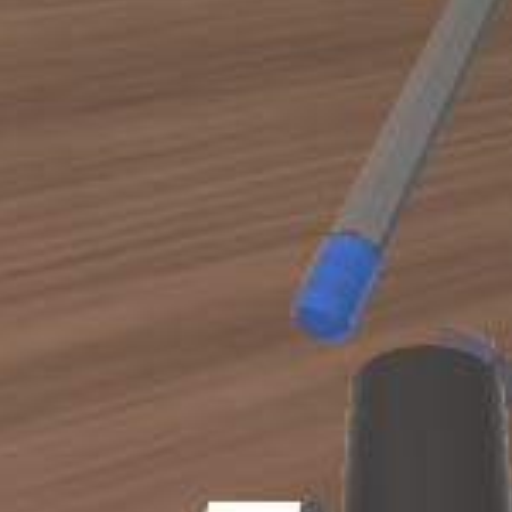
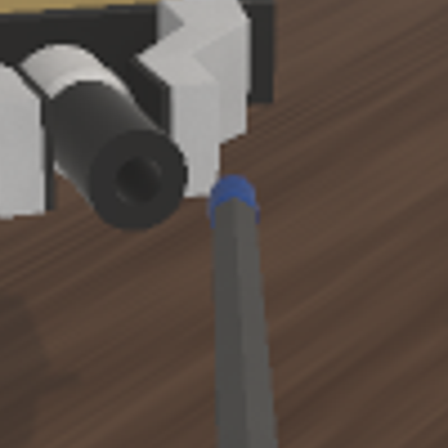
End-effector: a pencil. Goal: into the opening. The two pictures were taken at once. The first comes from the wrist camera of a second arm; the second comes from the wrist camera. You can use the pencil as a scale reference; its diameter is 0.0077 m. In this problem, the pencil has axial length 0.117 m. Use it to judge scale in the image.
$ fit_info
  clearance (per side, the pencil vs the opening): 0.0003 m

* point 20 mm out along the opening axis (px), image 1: [426, 253]
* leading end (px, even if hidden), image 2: [232, 196]
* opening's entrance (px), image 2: [138, 181]
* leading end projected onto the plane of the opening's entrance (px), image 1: [310, 399]
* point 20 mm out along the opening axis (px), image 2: [175, 220]
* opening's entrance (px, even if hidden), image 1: [426, 394]
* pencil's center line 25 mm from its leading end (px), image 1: [389, 175]

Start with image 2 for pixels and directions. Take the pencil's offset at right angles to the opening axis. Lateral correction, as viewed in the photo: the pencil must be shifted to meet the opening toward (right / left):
Left

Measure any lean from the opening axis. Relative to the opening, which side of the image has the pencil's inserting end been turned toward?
Right

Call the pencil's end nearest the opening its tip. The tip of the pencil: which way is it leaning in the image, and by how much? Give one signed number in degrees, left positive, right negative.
-19°
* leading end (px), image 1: [316, 324]
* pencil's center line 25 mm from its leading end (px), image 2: [235, 249]
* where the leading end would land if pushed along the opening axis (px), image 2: [212, 177]

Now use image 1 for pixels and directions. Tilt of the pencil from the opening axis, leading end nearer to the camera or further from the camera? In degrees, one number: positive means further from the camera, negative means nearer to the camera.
+2

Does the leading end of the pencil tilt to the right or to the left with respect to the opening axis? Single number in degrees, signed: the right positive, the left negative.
-19
